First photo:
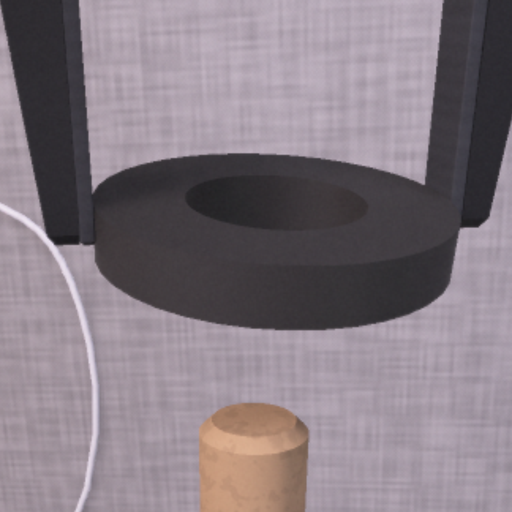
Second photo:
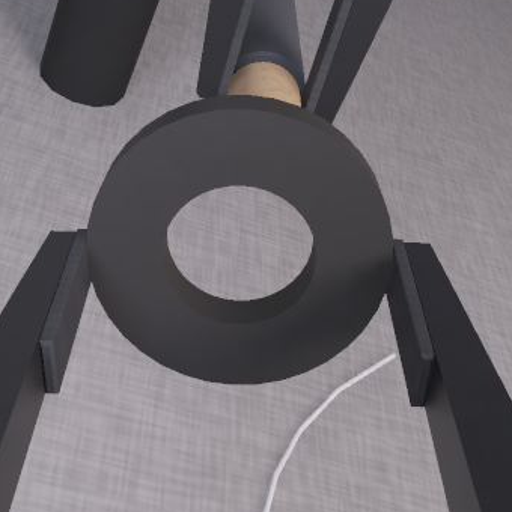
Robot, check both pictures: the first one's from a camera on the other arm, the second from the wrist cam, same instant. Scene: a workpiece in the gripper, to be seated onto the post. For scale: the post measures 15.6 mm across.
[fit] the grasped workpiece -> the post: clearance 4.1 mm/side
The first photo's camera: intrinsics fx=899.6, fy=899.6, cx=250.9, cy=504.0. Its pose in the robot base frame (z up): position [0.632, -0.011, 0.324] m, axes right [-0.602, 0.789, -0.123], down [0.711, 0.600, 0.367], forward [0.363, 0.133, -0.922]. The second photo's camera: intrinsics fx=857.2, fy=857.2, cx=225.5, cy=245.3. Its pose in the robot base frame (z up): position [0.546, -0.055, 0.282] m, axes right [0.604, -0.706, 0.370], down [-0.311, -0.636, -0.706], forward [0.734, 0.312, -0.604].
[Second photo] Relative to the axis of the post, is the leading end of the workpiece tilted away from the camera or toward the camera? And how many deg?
away, 6°

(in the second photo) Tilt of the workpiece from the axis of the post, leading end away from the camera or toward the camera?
away

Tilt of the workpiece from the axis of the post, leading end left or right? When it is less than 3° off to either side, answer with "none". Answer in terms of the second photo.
none

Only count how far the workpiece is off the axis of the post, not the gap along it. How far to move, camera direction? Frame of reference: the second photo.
5 mm toward the camera.

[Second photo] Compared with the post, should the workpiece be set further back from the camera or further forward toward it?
Further forward
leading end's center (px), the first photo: (273, 258)
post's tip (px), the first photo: (254, 419)
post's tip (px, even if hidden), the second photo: (262, 152)
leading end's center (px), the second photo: (240, 236)
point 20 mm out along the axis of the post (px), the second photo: (263, 207)
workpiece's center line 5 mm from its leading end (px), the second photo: (239, 250)
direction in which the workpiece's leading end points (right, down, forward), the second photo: [0.04, -0.43, 0.90]
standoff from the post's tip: 21 mm
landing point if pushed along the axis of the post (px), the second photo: (241, 176)
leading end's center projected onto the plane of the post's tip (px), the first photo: (269, 403)

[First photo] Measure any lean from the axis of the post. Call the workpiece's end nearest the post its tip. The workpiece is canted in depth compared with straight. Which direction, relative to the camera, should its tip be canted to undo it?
Toward the camera

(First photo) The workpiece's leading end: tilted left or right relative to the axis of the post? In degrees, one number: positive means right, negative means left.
-2
